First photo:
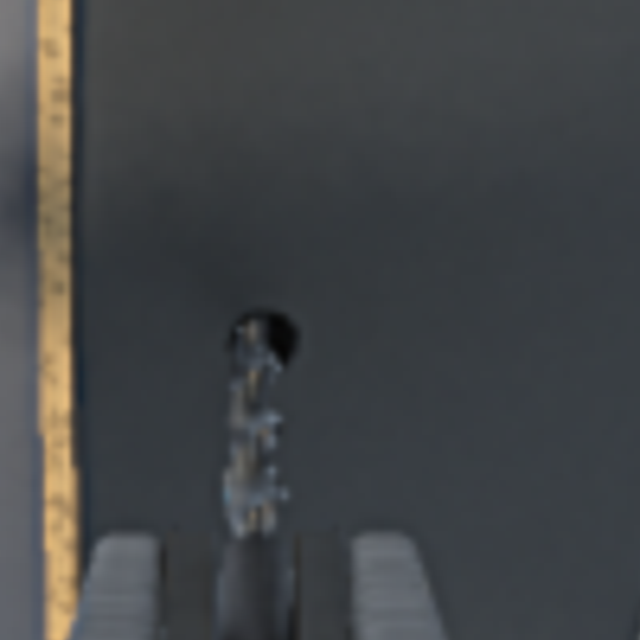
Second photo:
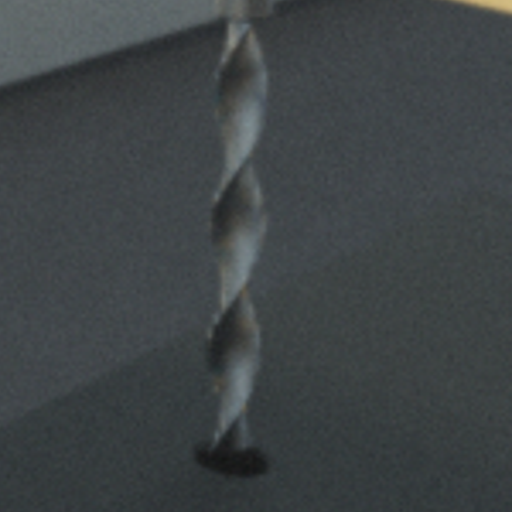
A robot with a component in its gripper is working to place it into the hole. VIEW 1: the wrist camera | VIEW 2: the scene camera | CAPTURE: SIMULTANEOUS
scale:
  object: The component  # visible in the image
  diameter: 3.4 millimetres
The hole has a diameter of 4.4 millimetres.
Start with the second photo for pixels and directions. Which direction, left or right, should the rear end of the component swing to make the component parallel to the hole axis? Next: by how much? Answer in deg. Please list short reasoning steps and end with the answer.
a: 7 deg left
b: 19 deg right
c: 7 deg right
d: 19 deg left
Leading end at [230, 446]
20 mm back along its center line: [238, 144]
If it were straight, that would be at [278, 155]
The difference has a component of 41.2 px left
At about 16.74 px/mm, that's 41.2 / 16.74 = 2.5 mm
Its rear end leans asin(2.5 / 20) = 7° that way, so its leading end points right
So: c

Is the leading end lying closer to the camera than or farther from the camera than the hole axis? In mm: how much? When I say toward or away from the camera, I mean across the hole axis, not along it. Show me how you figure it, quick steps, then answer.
The second photo: leading end at [230, 446], hole at [231, 458]
The first photo: leading end at [256, 335], hole at [264, 343]
Let g be the gap along the axis, d the offset away from the second photo's camera, and s the offset to the right in the second photo
s ≈ -0.2 mm
In the second photo it looks 0.7 mm out along the axis: 0.9 g + 0.44 d = 0.7
In the first photo it looks -0.7 mm out along the axis: 0.43 g - 0.89 d - 0.14 s = -0.7
Solving: g = 0.3 mm, d = 1.0 mm
So: 1.0 mm farther

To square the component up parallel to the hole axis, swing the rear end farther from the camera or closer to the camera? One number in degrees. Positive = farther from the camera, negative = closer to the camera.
-4
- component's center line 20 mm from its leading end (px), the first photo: [256, 478]
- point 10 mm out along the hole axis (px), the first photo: [287, 408]
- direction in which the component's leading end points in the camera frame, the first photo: [0.00, -0.19, 0.98]
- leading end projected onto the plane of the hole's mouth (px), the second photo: [229, 450]
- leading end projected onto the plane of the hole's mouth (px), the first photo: [255, 333]

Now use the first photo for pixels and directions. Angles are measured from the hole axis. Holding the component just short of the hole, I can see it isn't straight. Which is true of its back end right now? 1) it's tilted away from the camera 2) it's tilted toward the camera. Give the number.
2

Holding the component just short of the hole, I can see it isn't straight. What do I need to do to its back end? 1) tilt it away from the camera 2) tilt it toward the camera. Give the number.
1
